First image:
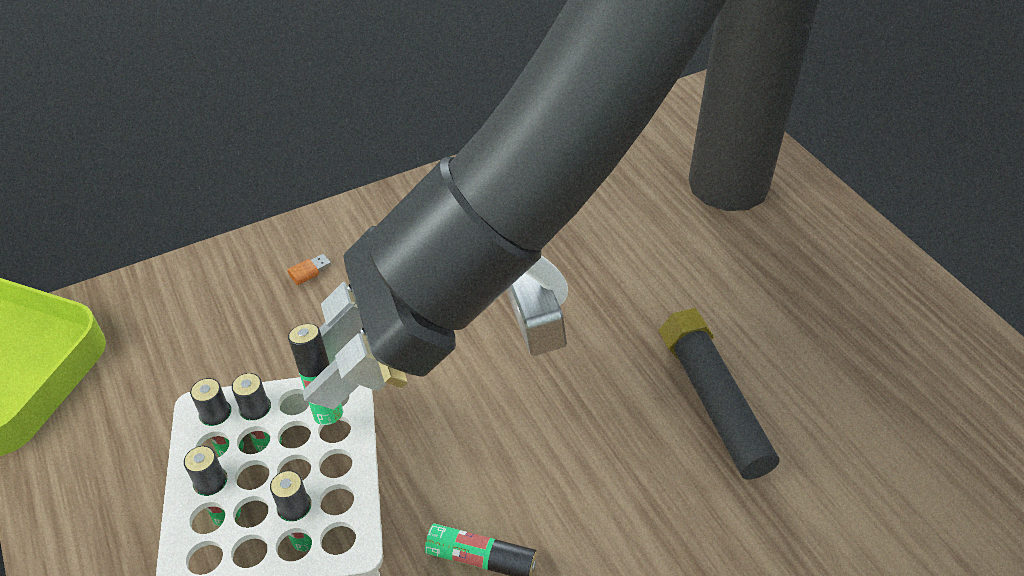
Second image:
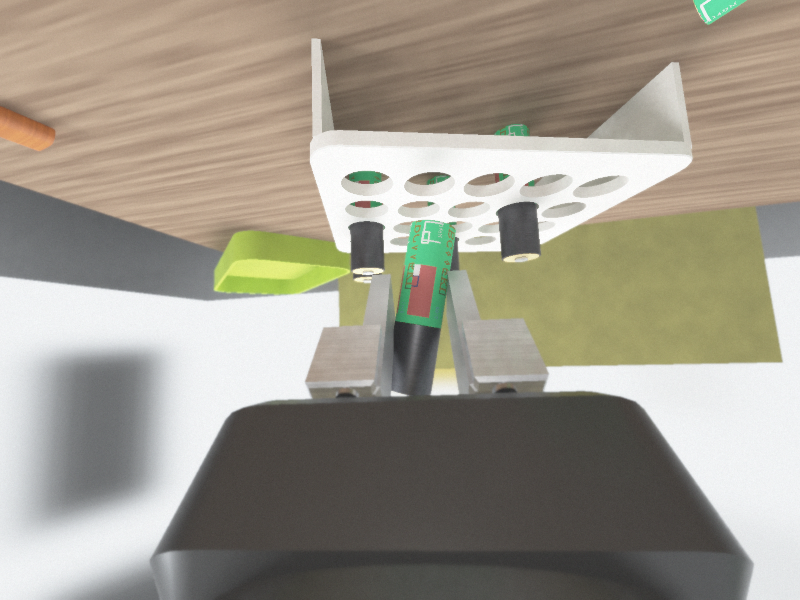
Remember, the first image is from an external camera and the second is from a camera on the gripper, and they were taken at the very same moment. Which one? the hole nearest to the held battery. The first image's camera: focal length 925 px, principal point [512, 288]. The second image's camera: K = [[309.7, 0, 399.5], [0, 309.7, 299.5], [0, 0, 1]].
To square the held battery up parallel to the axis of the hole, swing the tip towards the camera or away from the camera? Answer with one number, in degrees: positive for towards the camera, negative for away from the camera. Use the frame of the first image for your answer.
-12
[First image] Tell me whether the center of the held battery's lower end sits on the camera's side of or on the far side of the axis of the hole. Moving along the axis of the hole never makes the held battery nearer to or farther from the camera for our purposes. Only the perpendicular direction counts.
camera's side
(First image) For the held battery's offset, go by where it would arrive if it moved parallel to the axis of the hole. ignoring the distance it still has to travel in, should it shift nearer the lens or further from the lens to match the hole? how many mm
further from the lens, 0.7 mm
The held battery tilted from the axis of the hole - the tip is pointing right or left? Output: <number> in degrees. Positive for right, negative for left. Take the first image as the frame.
+1
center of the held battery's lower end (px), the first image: [328, 414]
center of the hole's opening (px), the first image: [334, 429]
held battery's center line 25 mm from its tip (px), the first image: [319, 384]
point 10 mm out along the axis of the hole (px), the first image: [332, 420]
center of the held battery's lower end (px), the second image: [433, 227]
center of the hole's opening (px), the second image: [429, 185]
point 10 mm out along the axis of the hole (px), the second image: [430, 208]
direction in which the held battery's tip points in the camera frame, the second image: [0.16, -0.98, 0.07]
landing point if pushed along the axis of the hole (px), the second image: [431, 186]
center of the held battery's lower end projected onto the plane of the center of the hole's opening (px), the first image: [333, 430]
